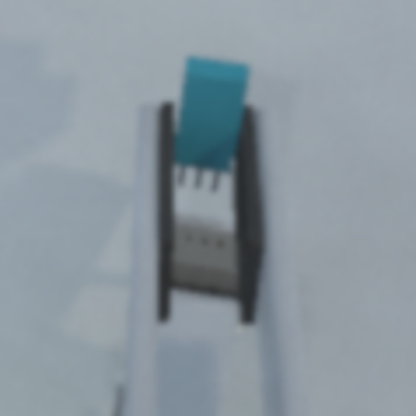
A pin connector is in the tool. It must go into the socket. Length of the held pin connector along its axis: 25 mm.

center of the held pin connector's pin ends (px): (197, 187)
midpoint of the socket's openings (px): (205, 240)
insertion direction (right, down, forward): [-0.08, 0.73, 0.67]
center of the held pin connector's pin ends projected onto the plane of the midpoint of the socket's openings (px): (178, 284)
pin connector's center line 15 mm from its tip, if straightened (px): (210, 118)
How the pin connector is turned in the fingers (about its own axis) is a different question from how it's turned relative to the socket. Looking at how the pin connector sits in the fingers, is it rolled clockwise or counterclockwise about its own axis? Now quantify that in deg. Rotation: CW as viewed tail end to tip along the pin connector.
Unclear from this view: probably between 16° clockwise and 15° counterclockwise. I'd look again from closer, or from another side.
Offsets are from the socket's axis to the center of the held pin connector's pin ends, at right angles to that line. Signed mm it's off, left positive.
2.9 mm
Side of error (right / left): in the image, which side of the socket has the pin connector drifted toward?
Left
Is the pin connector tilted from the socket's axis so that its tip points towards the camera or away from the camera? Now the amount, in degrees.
0°
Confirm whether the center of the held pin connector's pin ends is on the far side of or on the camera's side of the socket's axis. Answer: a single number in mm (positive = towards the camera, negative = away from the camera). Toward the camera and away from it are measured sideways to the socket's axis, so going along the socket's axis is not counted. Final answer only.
9.8
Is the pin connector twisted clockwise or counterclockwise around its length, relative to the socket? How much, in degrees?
Hard to tell from this view: probably between 10° clockwise and 20° counterclockwise. I'd look again from closer, or from another side.
